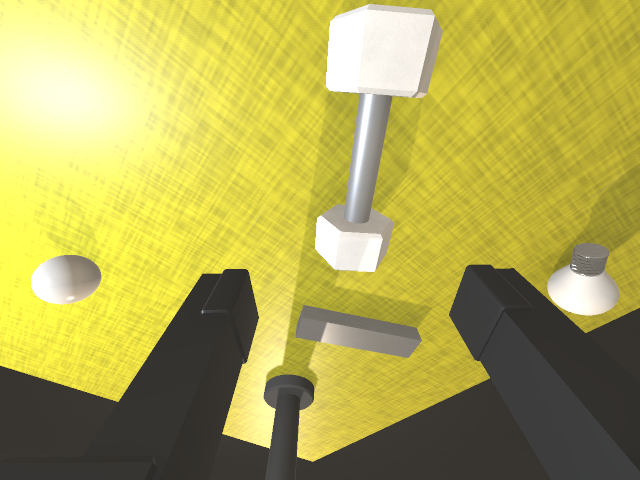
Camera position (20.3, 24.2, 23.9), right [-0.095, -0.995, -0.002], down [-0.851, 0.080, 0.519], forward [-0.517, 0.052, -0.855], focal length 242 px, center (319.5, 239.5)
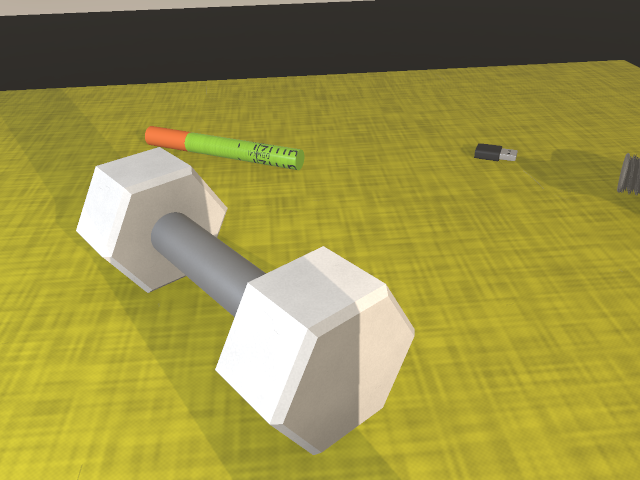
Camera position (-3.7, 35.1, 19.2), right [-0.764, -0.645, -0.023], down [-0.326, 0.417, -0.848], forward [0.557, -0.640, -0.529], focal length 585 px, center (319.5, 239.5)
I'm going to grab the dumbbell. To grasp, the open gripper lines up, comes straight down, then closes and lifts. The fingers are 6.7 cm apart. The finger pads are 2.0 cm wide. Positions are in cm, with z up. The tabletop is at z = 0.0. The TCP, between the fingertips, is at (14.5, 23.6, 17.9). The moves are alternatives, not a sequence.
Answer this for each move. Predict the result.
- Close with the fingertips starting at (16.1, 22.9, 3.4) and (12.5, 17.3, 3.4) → It slips out of the fingers as they lift.
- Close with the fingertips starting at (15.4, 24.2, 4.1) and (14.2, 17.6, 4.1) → It slips out of the fingers as they lift.
